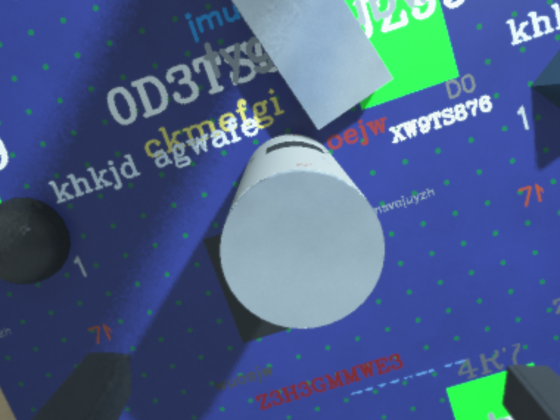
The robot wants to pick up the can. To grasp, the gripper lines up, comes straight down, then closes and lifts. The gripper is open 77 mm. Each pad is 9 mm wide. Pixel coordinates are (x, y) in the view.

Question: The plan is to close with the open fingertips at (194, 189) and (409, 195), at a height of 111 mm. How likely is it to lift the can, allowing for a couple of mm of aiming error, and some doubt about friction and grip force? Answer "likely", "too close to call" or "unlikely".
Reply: too close to call
